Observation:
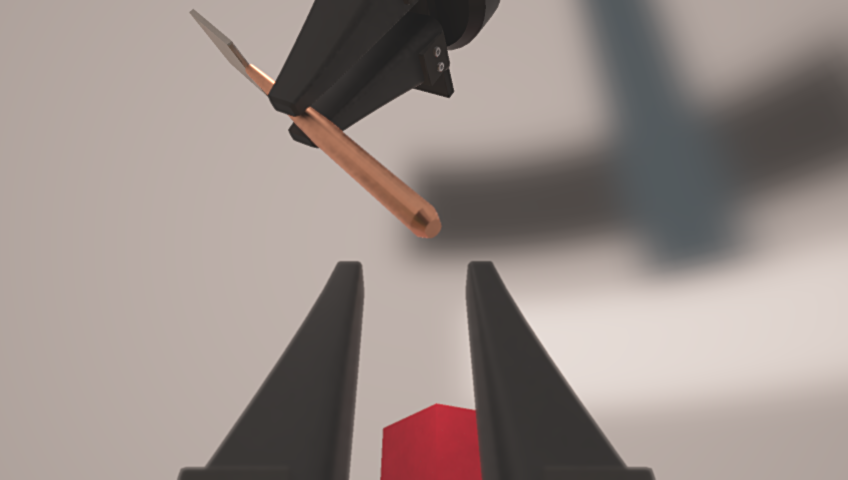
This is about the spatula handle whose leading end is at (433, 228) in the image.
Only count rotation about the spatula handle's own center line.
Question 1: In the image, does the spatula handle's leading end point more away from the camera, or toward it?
toward
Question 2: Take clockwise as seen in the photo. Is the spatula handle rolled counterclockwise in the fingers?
yes
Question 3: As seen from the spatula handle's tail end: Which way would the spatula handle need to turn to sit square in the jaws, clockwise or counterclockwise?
counterclockwise
